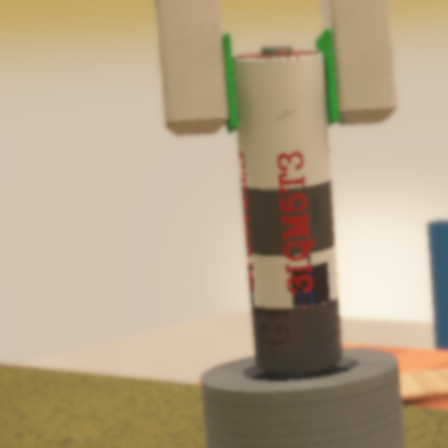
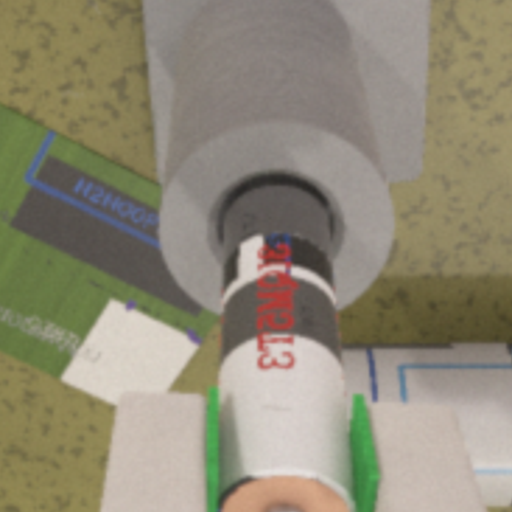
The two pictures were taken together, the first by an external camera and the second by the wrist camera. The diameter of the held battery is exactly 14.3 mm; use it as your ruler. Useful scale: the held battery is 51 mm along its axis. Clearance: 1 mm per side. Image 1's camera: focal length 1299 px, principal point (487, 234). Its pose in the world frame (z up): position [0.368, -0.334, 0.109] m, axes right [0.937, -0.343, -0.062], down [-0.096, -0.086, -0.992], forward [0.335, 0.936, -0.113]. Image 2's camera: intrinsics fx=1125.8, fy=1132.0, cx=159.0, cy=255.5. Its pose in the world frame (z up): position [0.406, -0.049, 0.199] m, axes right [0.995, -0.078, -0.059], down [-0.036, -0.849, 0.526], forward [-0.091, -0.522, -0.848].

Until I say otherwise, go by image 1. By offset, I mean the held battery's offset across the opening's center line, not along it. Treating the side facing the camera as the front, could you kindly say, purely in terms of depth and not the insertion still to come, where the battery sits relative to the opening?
Behind it

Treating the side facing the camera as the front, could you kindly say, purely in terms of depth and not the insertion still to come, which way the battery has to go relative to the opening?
Toward the front

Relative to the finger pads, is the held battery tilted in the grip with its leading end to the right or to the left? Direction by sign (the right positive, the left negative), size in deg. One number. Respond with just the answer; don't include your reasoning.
0

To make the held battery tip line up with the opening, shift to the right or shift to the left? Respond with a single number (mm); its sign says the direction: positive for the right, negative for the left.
0

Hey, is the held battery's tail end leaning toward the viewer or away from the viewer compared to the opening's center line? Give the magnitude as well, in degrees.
Toward, 6°

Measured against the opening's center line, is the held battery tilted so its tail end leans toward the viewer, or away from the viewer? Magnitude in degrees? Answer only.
Toward, 6°

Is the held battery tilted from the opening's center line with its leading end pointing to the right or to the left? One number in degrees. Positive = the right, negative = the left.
0
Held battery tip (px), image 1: (299, 362)
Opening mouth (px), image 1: (300, 367)
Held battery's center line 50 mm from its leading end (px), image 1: (277, 54)
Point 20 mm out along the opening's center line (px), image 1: (290, 246)
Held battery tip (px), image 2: (276, 227)
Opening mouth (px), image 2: (275, 230)
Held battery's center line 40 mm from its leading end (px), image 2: (283, 446)
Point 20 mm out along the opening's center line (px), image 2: (280, 314)
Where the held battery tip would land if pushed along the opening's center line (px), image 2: (275, 224)
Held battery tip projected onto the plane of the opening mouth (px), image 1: (299, 366)
